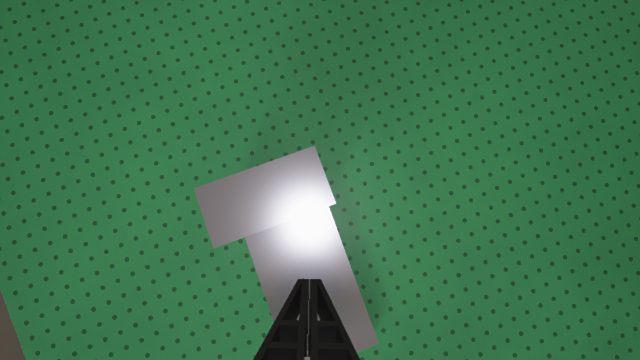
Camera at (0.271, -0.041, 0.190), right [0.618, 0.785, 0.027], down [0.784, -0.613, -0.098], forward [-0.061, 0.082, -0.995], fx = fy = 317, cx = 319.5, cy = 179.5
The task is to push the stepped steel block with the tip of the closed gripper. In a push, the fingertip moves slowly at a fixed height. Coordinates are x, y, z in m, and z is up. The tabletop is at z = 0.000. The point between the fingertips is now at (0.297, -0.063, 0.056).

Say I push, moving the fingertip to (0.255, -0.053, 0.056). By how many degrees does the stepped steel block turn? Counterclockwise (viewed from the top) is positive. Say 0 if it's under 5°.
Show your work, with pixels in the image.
The push goes from (309, 292) to (264, 197).
In the image, it goes mostly up.
The center of mass is at (290, 236). Projected to the push's height, it's at (285, 243).
The push's line passes through the center of mass.
Pushing up, through the center of mass, slides it with almost no turn.
Answer: 0
